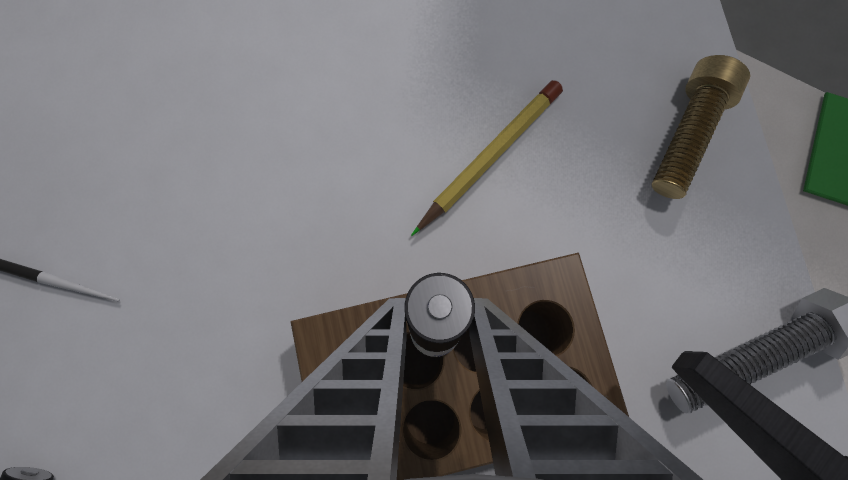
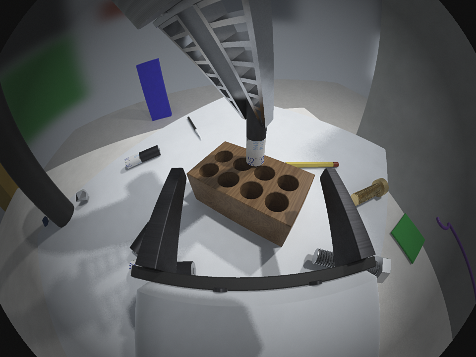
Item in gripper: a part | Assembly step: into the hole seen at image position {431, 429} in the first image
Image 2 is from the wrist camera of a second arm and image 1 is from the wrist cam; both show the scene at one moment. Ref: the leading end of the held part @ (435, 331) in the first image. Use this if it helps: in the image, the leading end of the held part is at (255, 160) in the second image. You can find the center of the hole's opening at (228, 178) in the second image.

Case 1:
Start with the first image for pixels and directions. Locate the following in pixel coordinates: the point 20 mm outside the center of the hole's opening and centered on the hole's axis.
(432, 437)
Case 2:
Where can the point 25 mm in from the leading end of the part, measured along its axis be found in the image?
(436, 324)
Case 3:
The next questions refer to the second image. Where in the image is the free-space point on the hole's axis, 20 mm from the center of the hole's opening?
(226, 162)
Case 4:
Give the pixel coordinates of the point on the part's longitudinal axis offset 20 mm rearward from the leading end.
(255, 144)
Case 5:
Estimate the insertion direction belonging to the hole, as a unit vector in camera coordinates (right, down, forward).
[0.05, 0.69, 0.72]
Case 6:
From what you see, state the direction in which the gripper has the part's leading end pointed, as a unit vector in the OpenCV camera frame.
[0.02, 0.71, 0.70]
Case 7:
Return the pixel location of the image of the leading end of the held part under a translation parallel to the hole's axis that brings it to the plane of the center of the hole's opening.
(254, 162)
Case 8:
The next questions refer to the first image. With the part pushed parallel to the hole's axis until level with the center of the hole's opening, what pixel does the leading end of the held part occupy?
(435, 331)
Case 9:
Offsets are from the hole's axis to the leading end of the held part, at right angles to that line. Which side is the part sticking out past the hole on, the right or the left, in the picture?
right
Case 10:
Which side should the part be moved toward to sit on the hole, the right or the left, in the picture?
left
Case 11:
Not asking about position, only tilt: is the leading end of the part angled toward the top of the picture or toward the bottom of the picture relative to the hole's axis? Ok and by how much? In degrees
down, 2°
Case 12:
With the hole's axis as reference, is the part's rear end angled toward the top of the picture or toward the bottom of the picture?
up
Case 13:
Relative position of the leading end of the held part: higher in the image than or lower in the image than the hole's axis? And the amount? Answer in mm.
higher, 34.9 mm
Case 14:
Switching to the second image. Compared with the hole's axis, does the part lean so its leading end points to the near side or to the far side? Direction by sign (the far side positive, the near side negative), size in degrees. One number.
-2
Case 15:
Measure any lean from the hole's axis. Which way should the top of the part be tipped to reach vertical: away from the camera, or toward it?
toward
